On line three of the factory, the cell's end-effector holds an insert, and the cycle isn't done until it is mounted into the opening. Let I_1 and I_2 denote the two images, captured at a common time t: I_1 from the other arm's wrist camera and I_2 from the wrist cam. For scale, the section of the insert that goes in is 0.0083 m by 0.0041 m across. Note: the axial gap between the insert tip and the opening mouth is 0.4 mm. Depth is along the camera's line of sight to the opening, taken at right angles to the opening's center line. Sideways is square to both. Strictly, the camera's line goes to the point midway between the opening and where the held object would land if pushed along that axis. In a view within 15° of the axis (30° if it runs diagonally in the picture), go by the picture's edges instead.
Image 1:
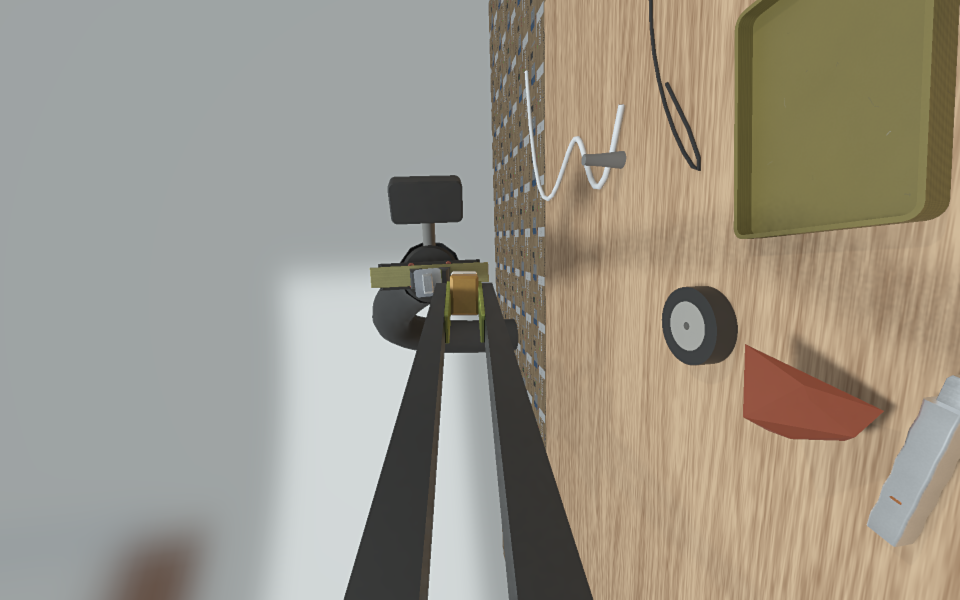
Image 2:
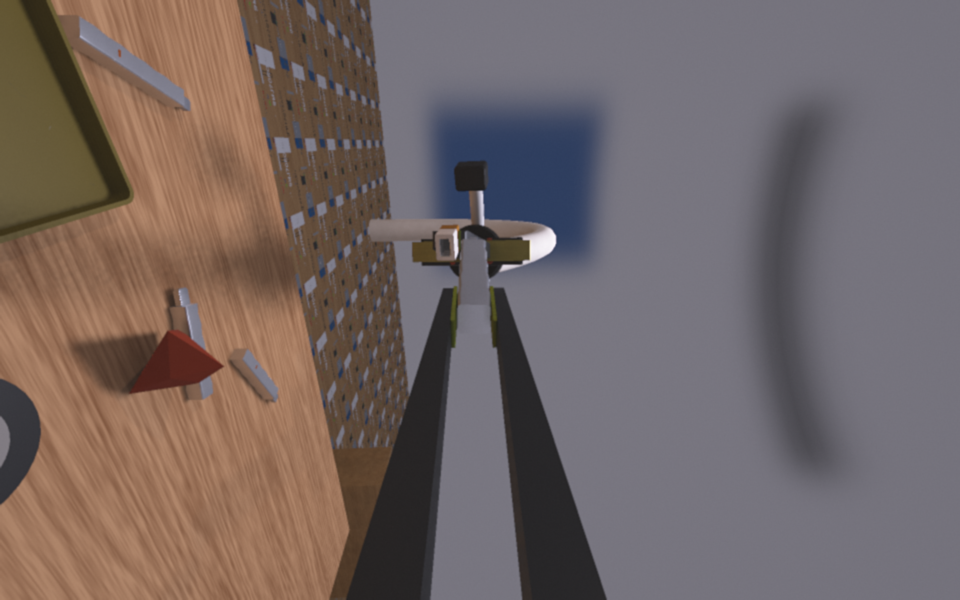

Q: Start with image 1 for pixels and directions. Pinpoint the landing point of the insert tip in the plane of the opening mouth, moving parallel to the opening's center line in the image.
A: [427, 284]
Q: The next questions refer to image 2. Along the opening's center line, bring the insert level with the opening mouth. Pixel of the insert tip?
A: [473, 243]
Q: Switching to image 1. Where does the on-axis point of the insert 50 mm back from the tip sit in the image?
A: [429, 279]
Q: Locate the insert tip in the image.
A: [427, 283]
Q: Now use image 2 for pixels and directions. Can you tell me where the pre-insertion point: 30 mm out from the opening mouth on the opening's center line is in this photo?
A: [435, 265]
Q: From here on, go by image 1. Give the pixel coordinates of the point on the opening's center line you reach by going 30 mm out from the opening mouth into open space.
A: [464, 281]
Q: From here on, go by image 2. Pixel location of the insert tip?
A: [473, 243]
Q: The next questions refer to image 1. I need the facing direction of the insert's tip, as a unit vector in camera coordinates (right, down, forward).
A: [0.13, 0.09, -0.99]
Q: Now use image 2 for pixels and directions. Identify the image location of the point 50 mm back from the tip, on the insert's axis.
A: [473, 282]
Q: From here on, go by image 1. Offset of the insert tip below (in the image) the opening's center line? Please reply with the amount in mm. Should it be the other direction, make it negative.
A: -1.9
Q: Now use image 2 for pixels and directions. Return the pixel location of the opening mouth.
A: [445, 247]
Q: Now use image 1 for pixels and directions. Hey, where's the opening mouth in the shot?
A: [464, 288]
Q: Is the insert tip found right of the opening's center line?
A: No
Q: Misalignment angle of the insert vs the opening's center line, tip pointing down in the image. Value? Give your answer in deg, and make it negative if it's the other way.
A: -3.3
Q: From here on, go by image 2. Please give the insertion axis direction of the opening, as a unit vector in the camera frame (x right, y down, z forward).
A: [0.07, -0.41, 0.91]
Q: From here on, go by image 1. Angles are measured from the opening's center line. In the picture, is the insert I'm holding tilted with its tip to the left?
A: No
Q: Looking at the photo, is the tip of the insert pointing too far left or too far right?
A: It's pointing too far right.
